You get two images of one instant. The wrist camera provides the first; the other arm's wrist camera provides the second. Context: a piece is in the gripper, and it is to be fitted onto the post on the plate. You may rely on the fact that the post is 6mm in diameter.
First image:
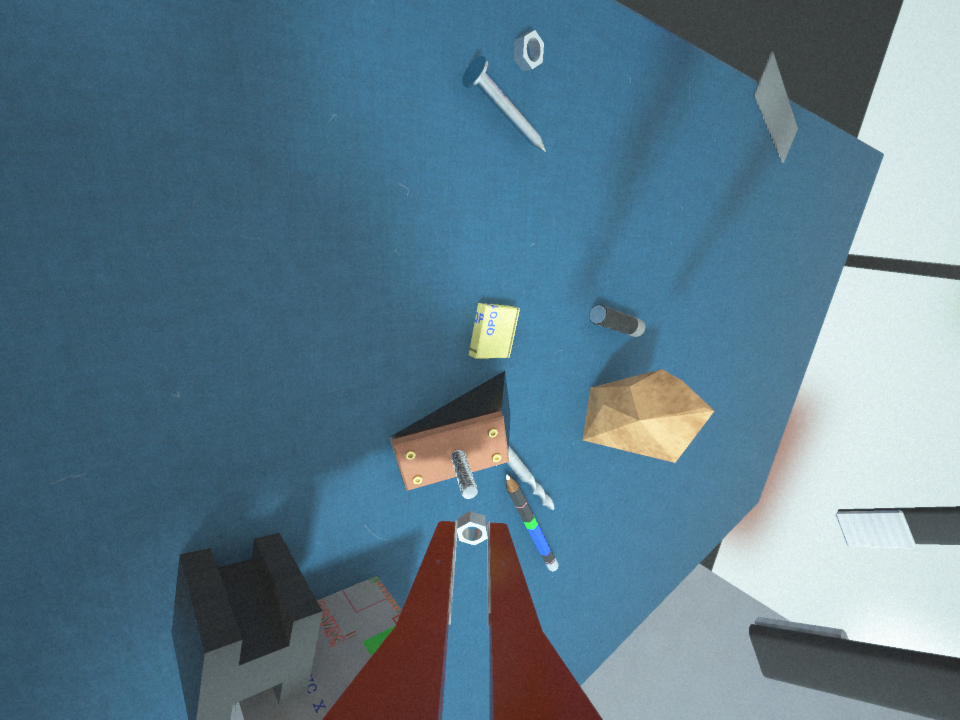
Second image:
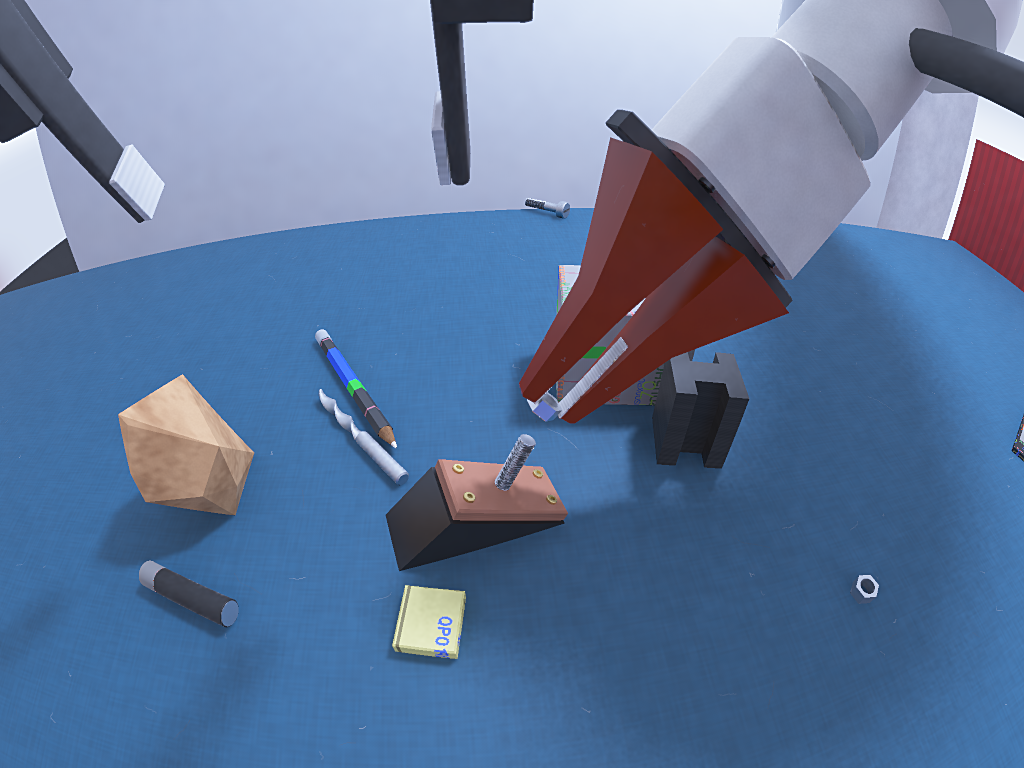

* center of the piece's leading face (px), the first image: [472, 522]
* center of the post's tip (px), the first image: [470, 493]
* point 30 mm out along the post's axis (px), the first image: [492, 564]
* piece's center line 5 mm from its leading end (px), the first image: [472, 533]
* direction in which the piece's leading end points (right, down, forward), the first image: [0.01, -0.47, 0.88]
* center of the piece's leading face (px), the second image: [539, 410]
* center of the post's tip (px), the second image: [527, 439]
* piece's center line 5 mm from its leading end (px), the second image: [549, 400]
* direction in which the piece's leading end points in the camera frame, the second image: [-0.62, 0.70, 0.35]
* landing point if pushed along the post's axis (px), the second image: [527, 431]
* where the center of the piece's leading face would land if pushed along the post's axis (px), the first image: [466, 502]

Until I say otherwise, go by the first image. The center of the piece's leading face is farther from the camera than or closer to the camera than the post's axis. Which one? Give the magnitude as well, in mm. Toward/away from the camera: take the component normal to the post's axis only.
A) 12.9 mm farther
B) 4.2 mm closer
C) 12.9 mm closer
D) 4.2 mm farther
D

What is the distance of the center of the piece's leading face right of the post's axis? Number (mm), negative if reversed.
-2.1

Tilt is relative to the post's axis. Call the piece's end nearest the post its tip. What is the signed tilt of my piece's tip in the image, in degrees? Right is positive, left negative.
14.4°

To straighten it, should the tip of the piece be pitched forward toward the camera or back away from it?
The tip should be pitched forward toward the camera.

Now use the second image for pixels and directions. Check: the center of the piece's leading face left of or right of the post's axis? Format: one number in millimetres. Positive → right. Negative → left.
-1.4

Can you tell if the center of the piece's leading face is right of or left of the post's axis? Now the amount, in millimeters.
1.4 mm left
